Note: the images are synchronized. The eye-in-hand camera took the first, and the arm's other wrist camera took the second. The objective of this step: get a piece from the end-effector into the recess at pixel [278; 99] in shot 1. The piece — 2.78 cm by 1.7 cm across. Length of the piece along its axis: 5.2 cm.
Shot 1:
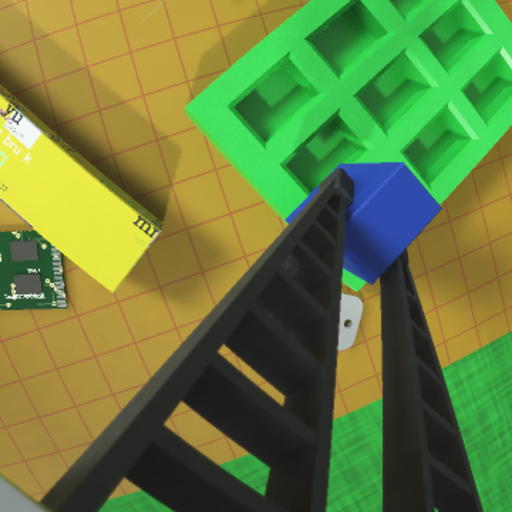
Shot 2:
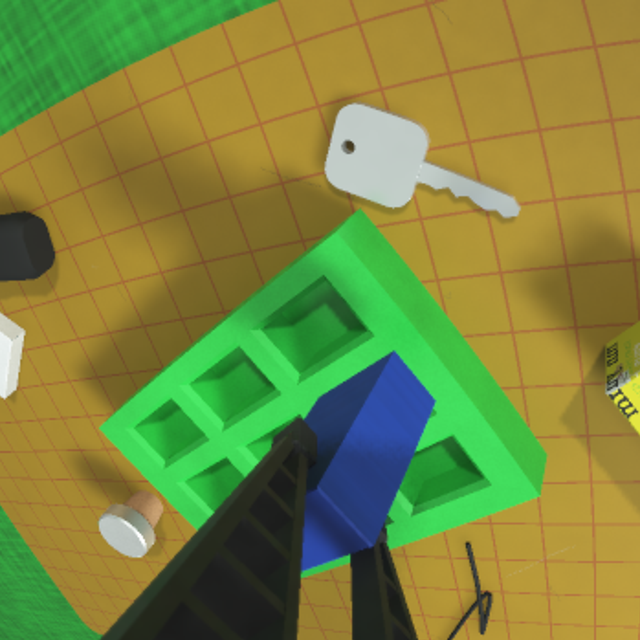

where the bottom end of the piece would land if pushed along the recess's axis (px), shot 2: [396, 359]
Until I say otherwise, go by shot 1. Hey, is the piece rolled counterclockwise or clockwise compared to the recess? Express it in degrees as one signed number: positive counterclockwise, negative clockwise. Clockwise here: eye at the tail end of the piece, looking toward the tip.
+1
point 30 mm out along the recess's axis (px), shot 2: [403, 543]
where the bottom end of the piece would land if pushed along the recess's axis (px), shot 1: [313, 204]
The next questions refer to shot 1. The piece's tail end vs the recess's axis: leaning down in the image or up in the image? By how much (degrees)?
0°
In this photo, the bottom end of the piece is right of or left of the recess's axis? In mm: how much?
right, 14 mm
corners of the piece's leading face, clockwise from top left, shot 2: [321, 396], [394, 351], [433, 399], [359, 438]
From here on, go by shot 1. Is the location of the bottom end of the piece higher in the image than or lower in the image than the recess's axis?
lower
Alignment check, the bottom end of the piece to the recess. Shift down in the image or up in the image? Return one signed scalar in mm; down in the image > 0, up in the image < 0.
-41
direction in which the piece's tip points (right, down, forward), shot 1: [-0.27, -0.03, 0.96]
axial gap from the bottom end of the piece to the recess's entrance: 20 mm
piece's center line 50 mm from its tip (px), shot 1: [385, 222]
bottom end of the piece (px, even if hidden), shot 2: [376, 397]
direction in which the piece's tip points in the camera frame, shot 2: [0.42, -0.59, 0.69]
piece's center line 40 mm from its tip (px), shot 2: [320, 498]
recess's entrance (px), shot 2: [430, 477]
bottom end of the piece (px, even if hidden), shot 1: [328, 208]
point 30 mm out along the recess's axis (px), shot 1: [296, 87]
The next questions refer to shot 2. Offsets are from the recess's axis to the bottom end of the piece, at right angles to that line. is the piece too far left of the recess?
yes
